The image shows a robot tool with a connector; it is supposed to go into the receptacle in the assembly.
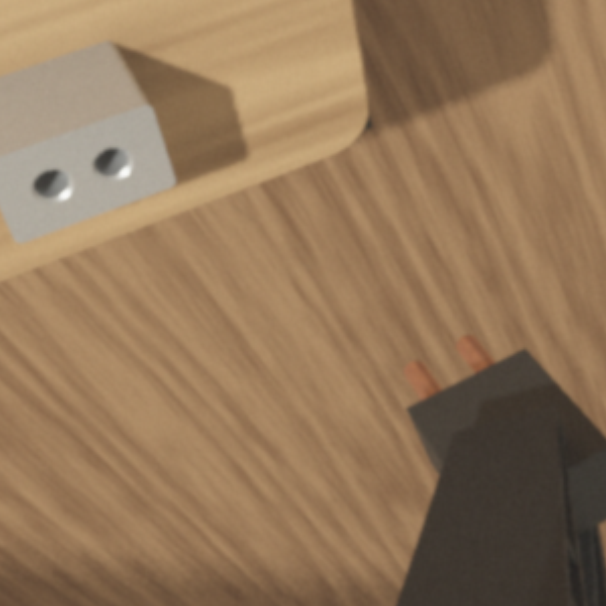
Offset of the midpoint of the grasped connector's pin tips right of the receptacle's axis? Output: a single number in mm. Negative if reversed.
28.0
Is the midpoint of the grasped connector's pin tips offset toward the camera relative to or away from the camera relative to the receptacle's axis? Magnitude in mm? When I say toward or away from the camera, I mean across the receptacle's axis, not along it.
away, 31.1 mm
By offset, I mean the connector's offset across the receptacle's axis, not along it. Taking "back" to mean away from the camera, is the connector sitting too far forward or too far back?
too far back
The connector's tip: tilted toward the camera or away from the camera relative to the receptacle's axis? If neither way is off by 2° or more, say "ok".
away
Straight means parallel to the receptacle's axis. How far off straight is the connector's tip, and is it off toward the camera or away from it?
22°, away from the camera
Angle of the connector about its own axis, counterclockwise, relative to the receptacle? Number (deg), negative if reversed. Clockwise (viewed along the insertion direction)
7
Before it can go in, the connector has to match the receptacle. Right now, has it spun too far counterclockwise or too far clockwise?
counterclockwise
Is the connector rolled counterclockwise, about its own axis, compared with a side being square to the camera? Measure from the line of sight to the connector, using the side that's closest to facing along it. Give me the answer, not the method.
no
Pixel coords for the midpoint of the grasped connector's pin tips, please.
(441, 358)
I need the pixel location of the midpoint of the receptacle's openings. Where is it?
(83, 175)
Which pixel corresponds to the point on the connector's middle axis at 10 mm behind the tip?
(464, 389)
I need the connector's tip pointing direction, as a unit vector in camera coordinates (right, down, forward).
[-0.36, -0.41, 0.84]
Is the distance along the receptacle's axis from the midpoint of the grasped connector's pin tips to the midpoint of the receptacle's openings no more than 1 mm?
no
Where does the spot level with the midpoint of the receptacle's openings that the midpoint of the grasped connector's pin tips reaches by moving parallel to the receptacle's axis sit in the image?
(347, 220)
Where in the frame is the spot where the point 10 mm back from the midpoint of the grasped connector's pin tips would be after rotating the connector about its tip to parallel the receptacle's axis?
(474, 407)
